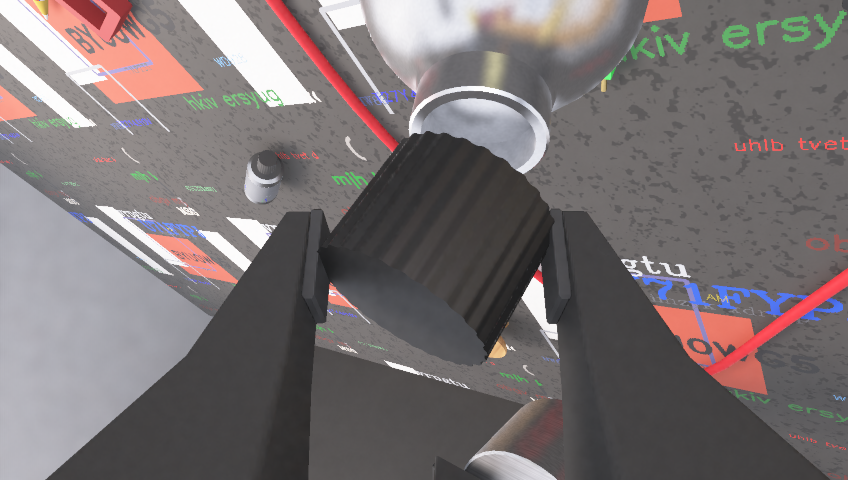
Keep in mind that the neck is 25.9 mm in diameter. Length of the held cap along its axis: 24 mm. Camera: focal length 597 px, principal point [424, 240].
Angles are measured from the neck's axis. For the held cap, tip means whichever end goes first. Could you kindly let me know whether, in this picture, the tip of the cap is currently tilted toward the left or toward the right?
The tip is tilted toward the right.
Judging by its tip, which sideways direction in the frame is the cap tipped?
Right
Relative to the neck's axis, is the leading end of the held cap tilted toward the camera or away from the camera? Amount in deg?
toward, 4°
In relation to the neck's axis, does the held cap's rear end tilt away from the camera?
yes
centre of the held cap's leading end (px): [471, 198]
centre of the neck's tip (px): [477, 140]
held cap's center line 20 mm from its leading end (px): [410, 291]
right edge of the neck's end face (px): [545, 150]
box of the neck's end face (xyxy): [411, 91, 545, 181]
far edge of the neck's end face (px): [471, 181]
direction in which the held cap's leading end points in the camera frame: [0.51, -0.76, 0.40]
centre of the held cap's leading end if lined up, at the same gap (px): [468, 198]
